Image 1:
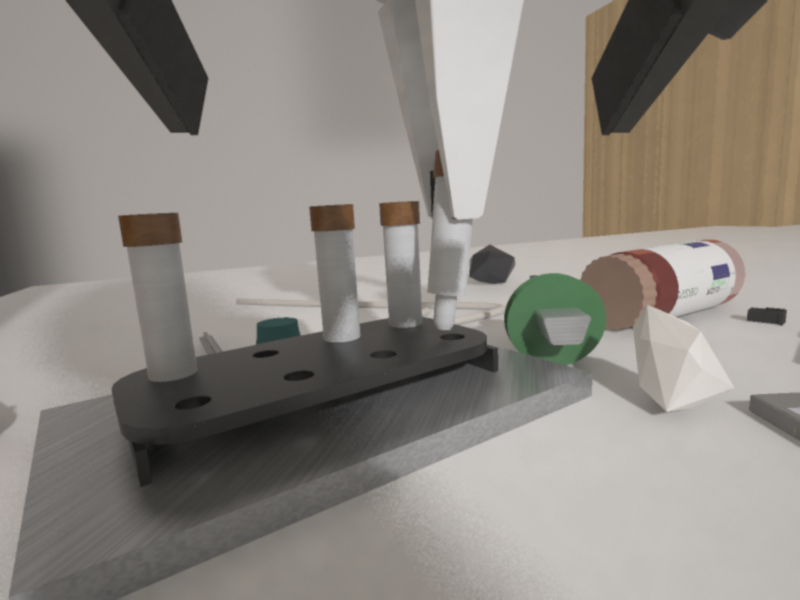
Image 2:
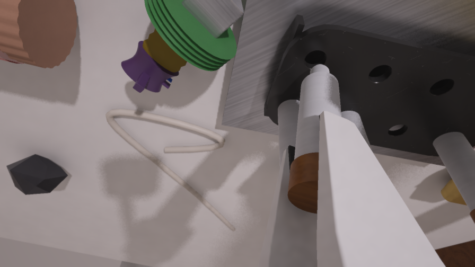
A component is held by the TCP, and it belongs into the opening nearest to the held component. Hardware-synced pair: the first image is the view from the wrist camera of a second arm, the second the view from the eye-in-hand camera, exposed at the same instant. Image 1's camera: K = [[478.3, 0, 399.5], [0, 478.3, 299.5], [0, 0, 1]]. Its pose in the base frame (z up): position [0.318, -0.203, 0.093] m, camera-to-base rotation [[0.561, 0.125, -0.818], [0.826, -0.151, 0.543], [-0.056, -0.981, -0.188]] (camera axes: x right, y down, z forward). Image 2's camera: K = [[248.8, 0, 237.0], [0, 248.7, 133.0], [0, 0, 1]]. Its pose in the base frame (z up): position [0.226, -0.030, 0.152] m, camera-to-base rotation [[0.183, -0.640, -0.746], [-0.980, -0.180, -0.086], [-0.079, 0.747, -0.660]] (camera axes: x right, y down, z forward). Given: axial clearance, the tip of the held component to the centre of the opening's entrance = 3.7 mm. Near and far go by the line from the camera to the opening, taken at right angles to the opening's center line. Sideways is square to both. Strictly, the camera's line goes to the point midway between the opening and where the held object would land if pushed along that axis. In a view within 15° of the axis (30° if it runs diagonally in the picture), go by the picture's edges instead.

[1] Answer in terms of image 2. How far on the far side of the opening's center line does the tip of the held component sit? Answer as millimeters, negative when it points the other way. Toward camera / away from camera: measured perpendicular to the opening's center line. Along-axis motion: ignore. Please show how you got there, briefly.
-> Image 2: tip at x=319, y=69, opening at x=315, y=60
Image 1: tip at x=443, y=328, opening at x=452, y=336
Let g be the gap along the axis, d the offset away from image 2's camera, and s the offset to the right in image 2
s ≈ 0.8 mm
In image 2 it looks 5.1 mm out along the axis: 0.56 g + 0.83 d = 5.1
In image 1 it looks 3.6 mm out along the axis: 0.96 g + 0.07 d - 0.26 s = 3.6
Solving: g = 3.7 mm, d = 3.6 mm
Answer: 3.6

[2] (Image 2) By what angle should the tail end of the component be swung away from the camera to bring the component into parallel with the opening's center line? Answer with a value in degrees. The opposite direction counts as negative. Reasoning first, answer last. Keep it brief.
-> If it were straight, the component would be seen about 36° from end-on
It's seen about 31° from end-on
Its tail end leans 36 - 31 = 5° towards the camera, so its tip points away from the camera
Answer: 5

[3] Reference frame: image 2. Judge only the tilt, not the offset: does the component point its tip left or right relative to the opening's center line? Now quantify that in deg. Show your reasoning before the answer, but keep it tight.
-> Tip at x=319, y=69
30 mm back along its center line: x=319, y=106
If it were straight, that would be at x=329, y=109
The difference has a component of 8.8 px left
At about 2.47 px/mm, that's 8.8 / 2.47 = 3.6 mm
Its tail end leans asin(3.6 / 30) = 7° that way, so its tip points right
Answer: right, 7°
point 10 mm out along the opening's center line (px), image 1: x=451, y=314
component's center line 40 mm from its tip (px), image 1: x=451, y=236
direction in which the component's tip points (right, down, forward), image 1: [-0.07, 0.99, 0.11]
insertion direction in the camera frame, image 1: [0.06, 0.98, 0.19]
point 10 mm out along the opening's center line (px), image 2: x=318, y=71
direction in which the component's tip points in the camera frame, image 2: [0.22, -0.71, 0.67]
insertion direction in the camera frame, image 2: [0.08, -0.75, 0.66]
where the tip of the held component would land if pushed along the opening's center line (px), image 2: x=318, y=65
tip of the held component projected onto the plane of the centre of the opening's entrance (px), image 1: x=443, y=336
